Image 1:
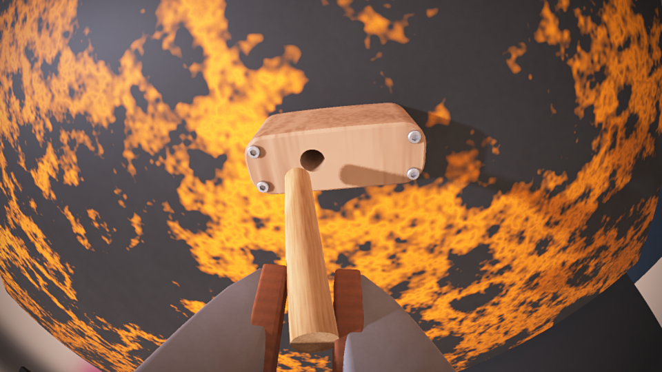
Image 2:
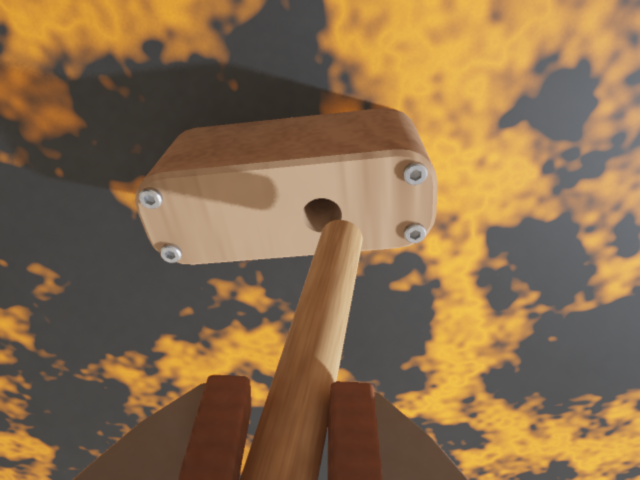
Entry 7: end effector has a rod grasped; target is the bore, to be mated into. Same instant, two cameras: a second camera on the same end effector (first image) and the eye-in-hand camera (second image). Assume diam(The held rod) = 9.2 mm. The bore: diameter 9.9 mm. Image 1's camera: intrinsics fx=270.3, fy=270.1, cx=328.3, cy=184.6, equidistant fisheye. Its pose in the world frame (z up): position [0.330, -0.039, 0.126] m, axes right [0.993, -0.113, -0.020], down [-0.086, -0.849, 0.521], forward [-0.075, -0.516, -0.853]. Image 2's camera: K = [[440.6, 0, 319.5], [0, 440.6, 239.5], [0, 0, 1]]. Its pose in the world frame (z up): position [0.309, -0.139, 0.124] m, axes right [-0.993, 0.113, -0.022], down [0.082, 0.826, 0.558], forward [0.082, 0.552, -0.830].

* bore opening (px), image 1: (312, 160)
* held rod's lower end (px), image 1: (297, 178)
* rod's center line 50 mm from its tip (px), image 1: (309, 295)
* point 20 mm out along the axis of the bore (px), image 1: (308, 187)
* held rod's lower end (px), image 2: (341, 237)
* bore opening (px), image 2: (321, 215)
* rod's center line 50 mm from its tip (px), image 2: (286, 452)
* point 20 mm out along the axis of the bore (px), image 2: (320, 265)
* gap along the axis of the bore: 12 mm
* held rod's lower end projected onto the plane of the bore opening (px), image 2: (340, 210)
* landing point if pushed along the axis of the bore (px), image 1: (301, 164)

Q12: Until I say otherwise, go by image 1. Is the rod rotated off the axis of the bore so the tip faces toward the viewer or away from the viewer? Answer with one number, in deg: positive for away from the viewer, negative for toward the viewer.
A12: +2

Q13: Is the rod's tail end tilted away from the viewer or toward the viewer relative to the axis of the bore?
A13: toward

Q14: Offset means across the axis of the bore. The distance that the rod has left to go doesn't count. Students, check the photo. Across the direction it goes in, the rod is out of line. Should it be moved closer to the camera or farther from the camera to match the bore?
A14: Closer

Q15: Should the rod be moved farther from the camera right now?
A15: No

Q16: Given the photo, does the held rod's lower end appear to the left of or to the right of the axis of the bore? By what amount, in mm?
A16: left, 4 mm

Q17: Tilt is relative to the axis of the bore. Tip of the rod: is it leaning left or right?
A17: Left.

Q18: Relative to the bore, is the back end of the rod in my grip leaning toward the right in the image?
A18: Yes

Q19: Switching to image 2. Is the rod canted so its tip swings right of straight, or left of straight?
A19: Right
